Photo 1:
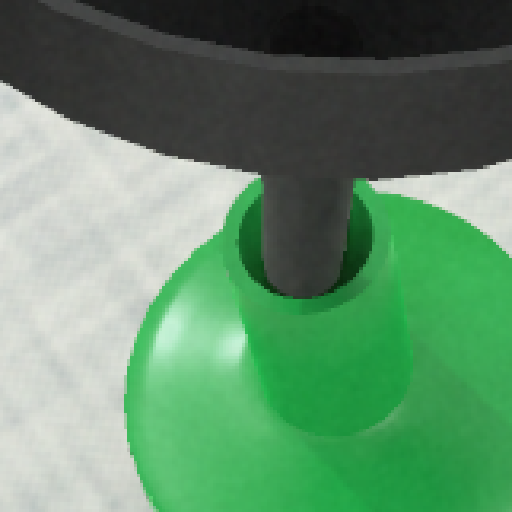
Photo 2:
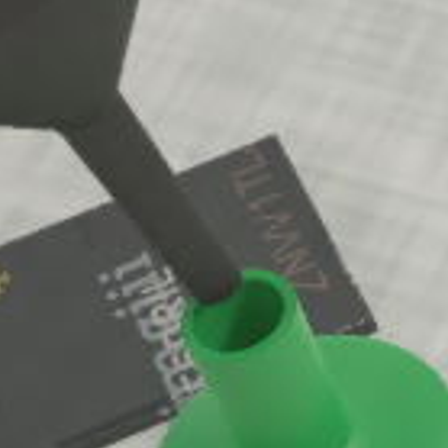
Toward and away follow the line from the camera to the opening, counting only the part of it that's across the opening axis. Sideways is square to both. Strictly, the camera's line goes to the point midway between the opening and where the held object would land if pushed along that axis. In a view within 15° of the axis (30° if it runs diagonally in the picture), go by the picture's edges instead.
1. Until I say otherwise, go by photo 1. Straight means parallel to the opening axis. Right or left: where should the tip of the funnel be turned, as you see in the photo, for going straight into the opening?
right
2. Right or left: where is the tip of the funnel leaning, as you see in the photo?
left
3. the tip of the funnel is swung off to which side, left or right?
left
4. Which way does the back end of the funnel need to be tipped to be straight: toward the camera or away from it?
The back end needs to be tipped away from the camera.
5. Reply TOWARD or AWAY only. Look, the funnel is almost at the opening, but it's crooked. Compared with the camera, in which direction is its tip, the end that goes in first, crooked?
AWAY
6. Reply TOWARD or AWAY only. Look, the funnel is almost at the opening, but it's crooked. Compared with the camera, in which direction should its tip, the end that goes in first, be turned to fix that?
TOWARD
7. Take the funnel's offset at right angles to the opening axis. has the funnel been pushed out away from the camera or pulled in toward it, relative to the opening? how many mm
pulled in toward the camera, 4 mm
